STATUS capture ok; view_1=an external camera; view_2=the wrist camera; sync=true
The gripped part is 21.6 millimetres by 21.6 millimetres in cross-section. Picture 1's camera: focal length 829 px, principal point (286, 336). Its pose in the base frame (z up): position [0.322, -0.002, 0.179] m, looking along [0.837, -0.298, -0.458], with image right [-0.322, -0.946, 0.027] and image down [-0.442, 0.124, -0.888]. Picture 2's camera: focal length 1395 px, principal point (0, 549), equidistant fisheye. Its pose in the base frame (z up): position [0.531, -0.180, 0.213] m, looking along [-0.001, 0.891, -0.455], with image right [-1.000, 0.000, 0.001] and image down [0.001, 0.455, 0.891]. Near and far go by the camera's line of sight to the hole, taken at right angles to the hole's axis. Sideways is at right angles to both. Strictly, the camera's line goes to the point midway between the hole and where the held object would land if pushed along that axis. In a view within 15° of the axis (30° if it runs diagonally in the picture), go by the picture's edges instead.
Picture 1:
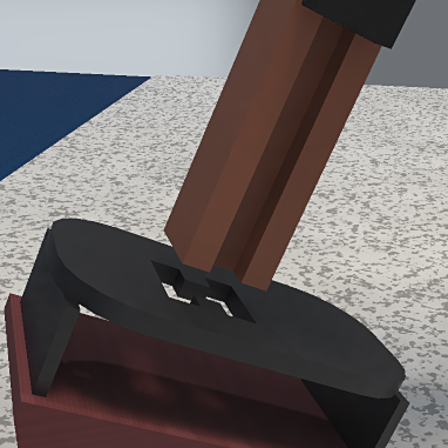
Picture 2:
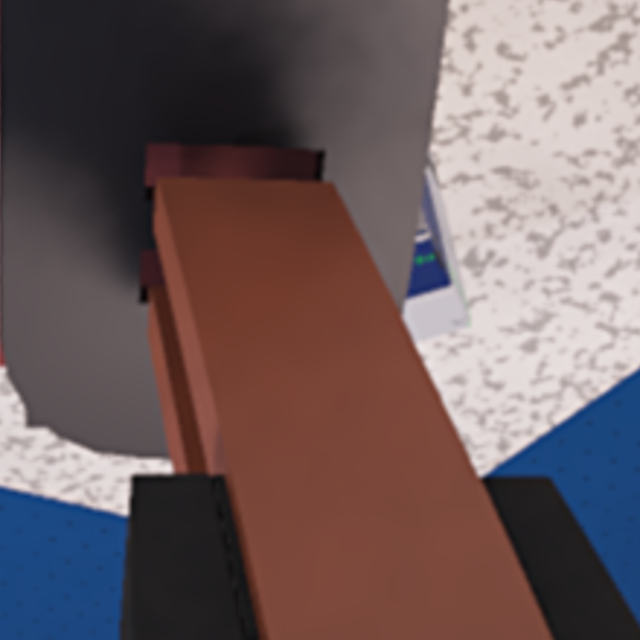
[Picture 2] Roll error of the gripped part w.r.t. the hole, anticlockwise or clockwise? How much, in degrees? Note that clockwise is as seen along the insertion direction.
0°

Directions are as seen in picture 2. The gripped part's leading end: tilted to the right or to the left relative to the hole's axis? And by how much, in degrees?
0°

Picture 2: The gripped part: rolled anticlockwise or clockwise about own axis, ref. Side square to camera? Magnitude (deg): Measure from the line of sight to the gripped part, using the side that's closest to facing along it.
clockwise, 22°

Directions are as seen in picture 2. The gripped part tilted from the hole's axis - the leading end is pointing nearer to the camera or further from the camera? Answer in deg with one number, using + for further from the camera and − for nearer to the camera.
0

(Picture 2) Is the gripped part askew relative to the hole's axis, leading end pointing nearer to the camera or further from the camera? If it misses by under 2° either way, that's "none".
none
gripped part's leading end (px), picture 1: (213, 260)
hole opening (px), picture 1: (202, 291)
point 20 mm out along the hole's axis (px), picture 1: (235, 216)
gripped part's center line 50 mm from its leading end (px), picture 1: (303, 59)
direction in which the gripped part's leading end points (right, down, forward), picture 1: [-0.42, 0.86, 0.29]
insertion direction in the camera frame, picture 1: [-0.42, 0.86, 0.29]
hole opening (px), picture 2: (230, 227)
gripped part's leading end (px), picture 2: (238, 259)
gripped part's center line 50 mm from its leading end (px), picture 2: (315, 497)
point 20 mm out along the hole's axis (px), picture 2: (254, 300)
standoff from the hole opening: 8.2 mm
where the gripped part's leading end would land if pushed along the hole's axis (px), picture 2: (229, 231)
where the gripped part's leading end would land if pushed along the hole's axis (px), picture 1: (200, 290)
